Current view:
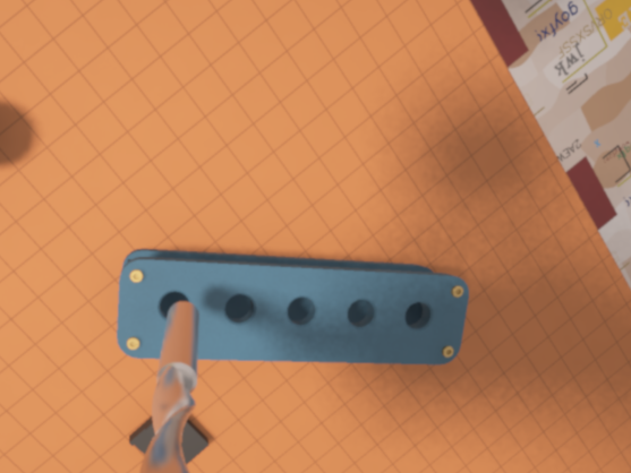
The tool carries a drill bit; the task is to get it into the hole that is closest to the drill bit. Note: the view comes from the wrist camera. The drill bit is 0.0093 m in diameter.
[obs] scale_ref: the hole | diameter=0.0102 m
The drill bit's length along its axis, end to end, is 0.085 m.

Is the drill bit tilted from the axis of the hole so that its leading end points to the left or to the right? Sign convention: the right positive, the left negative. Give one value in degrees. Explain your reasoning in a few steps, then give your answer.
Leading end at (183, 314)
50 mm back along its center line: (173, 413)
If it were straight, that would be at (203, 378)
The difference has a component of 29.9 px to the left
At about 4.97 px/mm, that's 29.9 / 4.97 = 6.0 mm
Its tail end leans asin(6.0 / 50) = 7° that way, so its leading end points to the right
Answer: 7
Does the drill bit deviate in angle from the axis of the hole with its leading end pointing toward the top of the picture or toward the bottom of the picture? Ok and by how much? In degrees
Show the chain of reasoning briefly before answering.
Leading end at (183, 314)
50 mm back along its center line: (173, 413)
If it were straight, that would be at (203, 378)
The difference has a component of 34.8 px toward the bottom of the picture
At about 4.66 px/mm, that's 34.8 / 4.66 = 7.5 mm
Its tail end leans asin(7.5 / 50) = 9° that way, so its leading end points toward the top of the picture
Answer: 9° up
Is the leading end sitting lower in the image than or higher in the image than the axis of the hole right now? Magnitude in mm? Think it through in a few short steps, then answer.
Leading end at (183, 314), hole at (175, 306)
Gap along the axis ≈ 20.6 mm
Pushed straight in, it lands at (178, 298)
Its miss has a component of 7.8 px toward the top of the picture
Scale that way ≈ 2.91 px/mm
Offset = 7.8 / 2.91 = 2.7 mm
Answer: 2.7 mm higher
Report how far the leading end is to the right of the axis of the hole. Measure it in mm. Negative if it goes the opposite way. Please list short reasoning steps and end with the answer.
Leading end at (183, 314), hole at (175, 306)
Gap along the axis ≈ 20.6 mm
Pushed straight in, it lands at (178, 298)
Its miss has a component of 4.1 px to the right
Scale that way ≈ 3.0 px/mm
Offset = 4.1 / 3.0 = 1.4 mm
Answer: 1.4
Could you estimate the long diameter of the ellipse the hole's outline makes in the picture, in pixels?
30
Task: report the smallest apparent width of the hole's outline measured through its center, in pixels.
29
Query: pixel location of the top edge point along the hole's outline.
(174, 292)
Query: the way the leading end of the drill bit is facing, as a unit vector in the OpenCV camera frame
[-0.04, -0.33, 0.94]
